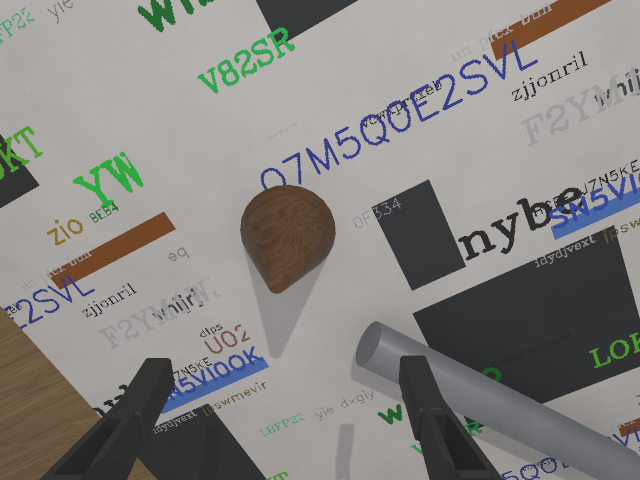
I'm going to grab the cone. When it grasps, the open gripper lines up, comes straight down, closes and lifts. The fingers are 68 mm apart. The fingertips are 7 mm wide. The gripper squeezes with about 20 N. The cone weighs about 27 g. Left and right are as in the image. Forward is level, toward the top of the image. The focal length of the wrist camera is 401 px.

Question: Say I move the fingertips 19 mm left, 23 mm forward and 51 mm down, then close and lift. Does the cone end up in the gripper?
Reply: No.

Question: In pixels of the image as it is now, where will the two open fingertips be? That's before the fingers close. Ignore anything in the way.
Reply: [161, 240] and [331, 239]
